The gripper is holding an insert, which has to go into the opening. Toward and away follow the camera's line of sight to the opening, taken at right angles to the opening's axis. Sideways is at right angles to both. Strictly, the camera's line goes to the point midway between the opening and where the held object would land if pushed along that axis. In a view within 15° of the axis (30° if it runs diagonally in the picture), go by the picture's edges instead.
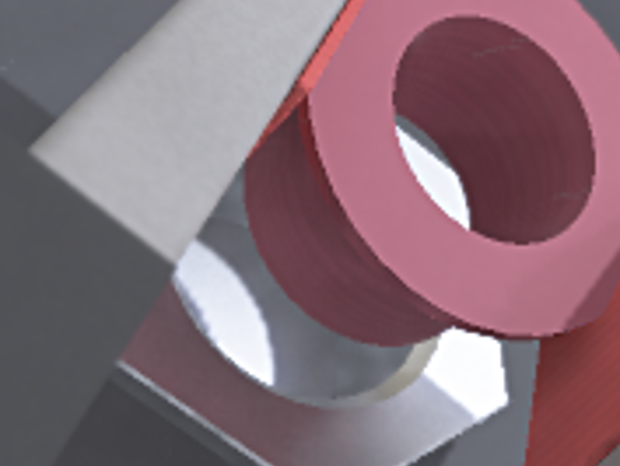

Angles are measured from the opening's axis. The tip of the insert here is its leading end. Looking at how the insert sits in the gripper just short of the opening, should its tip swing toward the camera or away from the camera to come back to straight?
Its tip should swing 7.3° toward the camera.
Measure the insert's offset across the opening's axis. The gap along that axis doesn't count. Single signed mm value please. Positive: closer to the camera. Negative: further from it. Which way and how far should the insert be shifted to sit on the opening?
1
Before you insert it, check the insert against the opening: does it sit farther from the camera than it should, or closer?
Farther
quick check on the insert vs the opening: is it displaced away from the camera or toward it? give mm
away from the camera, 1 mm
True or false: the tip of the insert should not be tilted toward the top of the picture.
True
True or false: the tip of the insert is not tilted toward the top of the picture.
False
